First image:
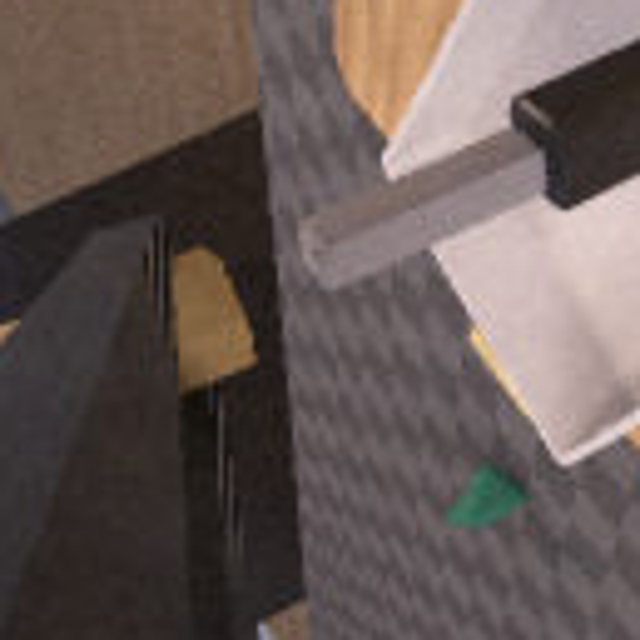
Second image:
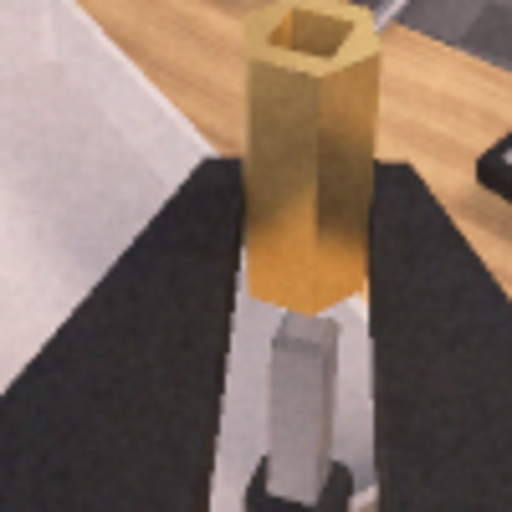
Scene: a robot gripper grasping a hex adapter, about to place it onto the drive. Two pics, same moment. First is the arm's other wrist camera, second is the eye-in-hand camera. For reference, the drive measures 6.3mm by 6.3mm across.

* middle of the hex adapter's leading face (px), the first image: [229, 303]
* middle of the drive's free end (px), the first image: [308, 258]
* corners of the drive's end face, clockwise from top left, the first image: [294, 227], [314, 252], [321, 289], [302, 264]
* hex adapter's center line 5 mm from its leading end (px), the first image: [186, 321]
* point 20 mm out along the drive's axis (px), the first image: [138, 329]
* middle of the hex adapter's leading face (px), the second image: [303, 272]
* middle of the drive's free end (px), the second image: [305, 326]
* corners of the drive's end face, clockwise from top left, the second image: [290, 306], [335, 316], [321, 348], [276, 337]
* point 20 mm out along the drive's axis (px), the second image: [311, 191]
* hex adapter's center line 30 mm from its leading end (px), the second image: [310, 39]
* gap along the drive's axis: 10.1 mm
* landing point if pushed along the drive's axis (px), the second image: [300, 337]
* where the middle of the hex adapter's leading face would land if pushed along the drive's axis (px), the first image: [314, 267]
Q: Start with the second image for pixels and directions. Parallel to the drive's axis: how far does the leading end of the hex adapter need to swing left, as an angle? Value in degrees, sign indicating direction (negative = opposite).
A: 0
